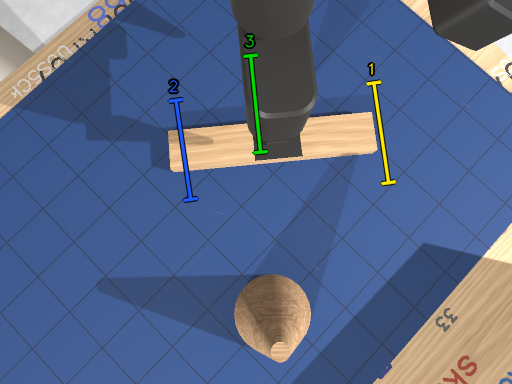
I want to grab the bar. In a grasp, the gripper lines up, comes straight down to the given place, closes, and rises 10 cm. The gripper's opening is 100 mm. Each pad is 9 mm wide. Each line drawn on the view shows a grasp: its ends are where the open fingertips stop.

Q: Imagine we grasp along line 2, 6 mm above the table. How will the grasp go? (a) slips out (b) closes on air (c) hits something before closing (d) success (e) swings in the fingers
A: d

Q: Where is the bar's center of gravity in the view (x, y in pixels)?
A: (272, 142)
